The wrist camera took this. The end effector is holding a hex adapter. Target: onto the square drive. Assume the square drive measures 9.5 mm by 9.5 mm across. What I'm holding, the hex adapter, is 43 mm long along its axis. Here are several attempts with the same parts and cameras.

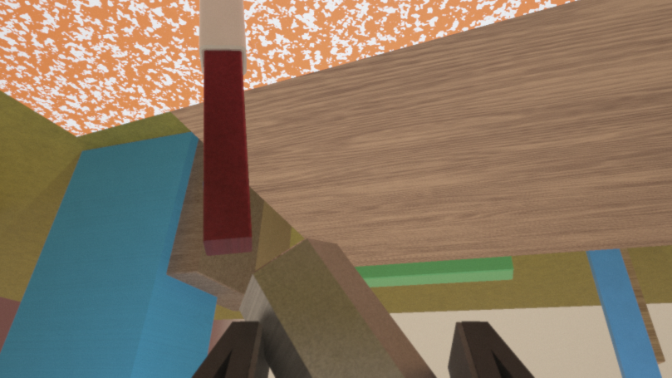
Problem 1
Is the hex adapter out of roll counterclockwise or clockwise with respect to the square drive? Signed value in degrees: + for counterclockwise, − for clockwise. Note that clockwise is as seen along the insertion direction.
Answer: -17
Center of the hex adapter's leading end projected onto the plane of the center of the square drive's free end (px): (285, 232)
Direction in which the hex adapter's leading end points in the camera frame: [-0.56, -0.64, 0.53]
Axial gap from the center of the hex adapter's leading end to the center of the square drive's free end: 8 mm

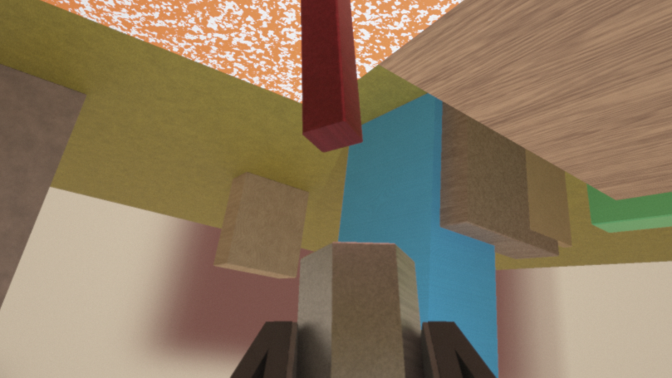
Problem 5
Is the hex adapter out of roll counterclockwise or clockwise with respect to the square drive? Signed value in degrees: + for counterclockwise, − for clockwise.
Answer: +1
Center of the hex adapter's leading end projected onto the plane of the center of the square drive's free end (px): (350, 154)
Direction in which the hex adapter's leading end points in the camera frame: [0.00, -0.85, 0.52]
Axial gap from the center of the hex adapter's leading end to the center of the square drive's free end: 23 mm

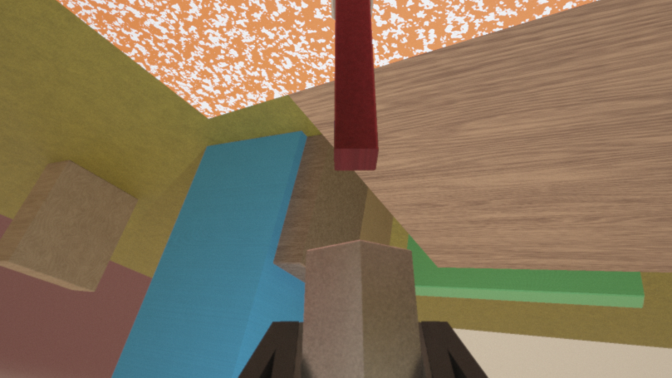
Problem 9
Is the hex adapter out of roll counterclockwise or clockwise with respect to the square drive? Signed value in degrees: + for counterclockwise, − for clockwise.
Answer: 0
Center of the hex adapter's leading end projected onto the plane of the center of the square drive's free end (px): (355, 160)
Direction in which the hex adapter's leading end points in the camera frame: [0.00, -0.85, 0.52]
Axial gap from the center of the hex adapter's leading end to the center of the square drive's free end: 22 mm

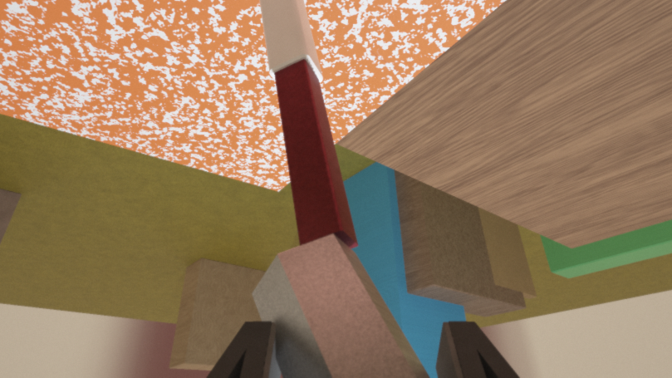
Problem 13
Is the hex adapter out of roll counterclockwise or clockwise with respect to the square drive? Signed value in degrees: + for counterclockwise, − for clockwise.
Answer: +1
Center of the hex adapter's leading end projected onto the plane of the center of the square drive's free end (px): (302, 252)
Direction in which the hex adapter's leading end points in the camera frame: [-0.44, -0.63, 0.64]
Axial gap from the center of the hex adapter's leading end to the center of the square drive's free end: 4 mm

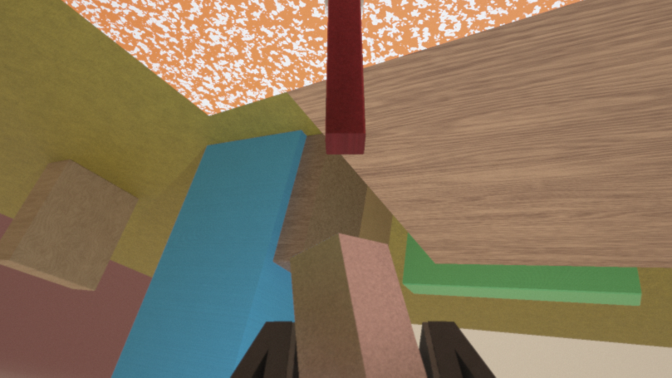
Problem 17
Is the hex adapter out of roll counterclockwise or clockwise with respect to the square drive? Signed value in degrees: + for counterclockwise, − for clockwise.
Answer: 0
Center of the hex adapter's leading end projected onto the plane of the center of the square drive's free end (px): (339, 142)
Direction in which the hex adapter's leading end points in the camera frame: [-0.15, -0.65, 0.75]
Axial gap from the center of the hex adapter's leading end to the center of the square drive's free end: 30 mm

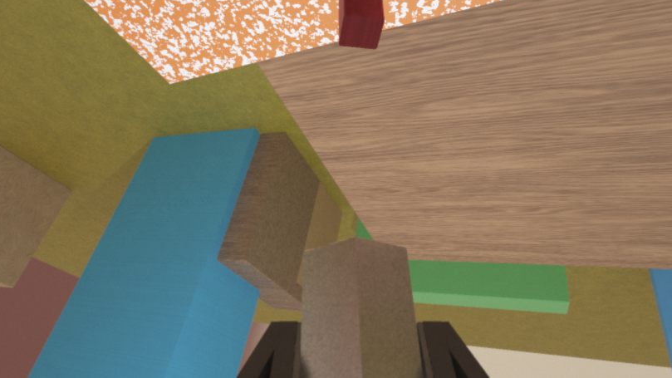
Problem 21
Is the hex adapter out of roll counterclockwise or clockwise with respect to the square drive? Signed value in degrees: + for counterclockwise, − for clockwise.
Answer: +9
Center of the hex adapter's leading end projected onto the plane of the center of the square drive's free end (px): (349, 70)
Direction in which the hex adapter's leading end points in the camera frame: [-0.03, -0.80, 0.59]
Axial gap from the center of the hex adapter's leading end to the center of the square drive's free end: 50 mm

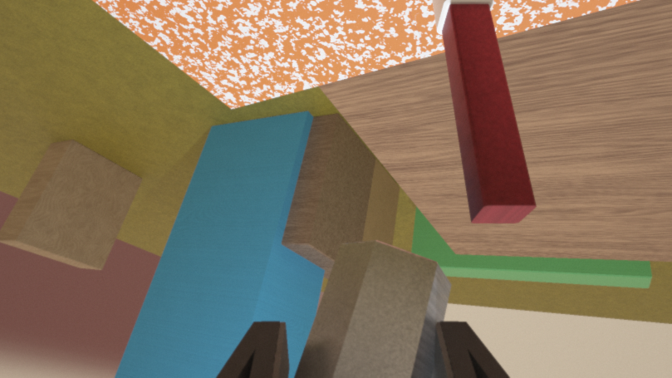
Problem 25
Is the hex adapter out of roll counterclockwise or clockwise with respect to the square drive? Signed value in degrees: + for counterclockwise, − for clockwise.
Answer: +25
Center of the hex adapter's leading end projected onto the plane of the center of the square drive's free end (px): (393, 223)
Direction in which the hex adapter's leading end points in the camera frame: [0.33, -0.83, 0.45]
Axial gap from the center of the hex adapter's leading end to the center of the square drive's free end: 8 mm

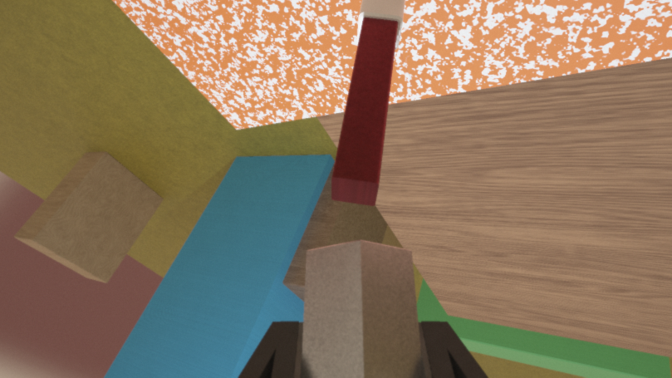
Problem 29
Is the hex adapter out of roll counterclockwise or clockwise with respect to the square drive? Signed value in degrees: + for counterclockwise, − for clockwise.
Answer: +1
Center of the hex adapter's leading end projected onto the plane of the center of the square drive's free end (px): (366, 199)
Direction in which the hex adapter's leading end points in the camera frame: [0.00, -0.85, 0.52]
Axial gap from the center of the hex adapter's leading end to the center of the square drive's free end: 13 mm
